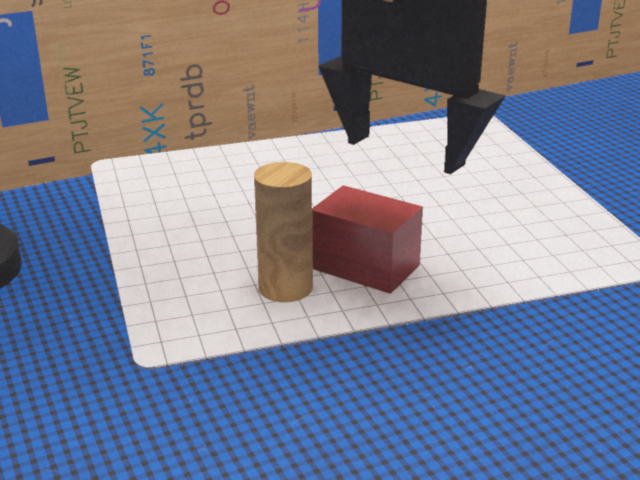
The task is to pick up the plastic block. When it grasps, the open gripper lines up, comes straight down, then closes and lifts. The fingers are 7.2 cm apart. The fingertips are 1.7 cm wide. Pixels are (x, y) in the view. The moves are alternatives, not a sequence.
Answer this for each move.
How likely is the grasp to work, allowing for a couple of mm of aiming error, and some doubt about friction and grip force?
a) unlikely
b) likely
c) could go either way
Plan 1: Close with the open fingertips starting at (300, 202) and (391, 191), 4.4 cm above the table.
a
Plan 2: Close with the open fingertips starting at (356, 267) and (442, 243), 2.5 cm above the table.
a
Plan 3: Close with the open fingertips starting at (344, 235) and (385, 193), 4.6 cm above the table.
b
